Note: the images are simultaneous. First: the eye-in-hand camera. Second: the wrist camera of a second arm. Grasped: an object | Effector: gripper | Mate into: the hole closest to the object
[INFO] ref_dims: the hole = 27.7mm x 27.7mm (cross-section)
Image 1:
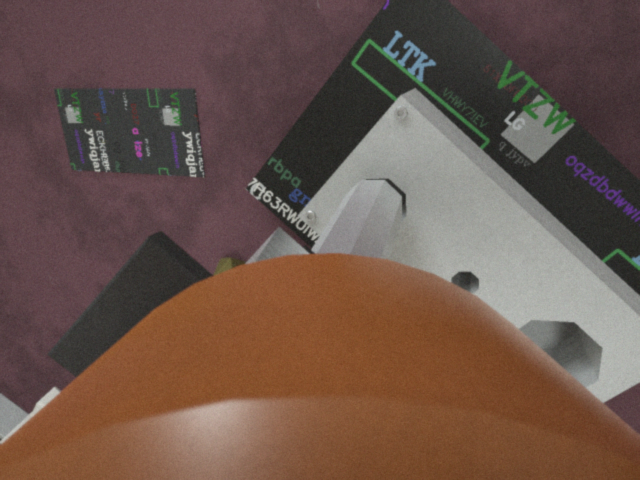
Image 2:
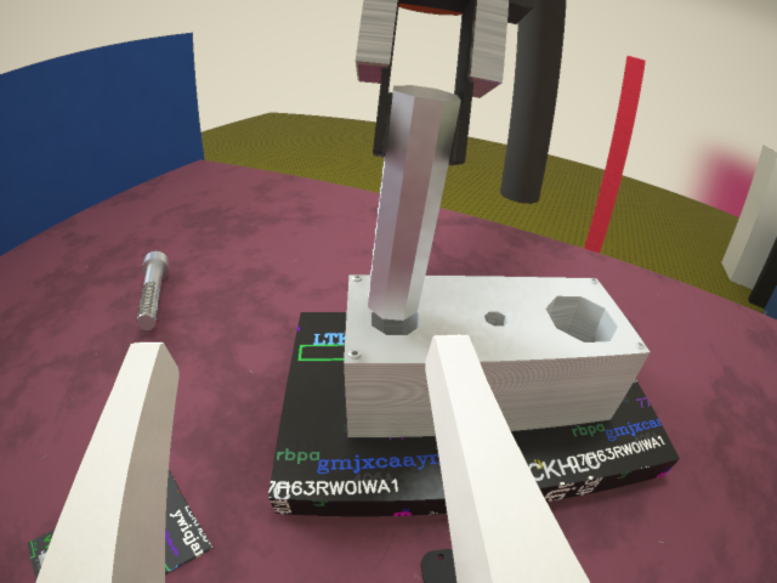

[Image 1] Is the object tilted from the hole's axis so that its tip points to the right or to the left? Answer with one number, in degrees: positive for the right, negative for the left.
-0.6
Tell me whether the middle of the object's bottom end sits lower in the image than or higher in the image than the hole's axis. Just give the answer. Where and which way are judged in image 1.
higher
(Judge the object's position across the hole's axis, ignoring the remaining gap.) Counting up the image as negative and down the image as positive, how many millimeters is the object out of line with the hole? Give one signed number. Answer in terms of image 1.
-2.4 mm
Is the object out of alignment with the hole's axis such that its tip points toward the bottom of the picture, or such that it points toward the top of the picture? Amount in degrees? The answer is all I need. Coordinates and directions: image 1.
6.2° up
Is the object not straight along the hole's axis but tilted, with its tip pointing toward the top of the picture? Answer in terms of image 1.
yes
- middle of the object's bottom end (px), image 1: (373, 206)
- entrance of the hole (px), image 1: (378, 205)
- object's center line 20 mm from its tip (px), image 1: (365, 223)
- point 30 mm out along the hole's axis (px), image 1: (367, 224)
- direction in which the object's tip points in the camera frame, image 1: [0.27, -0.45, 0.85]
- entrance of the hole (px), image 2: (395, 319)
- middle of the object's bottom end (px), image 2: (392, 302)
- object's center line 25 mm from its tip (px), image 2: (398, 266)
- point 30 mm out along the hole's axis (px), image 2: (398, 274)
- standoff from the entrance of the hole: 0.0107 m
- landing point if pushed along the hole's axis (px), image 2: (391, 317)
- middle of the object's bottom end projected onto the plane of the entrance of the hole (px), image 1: (377, 200)
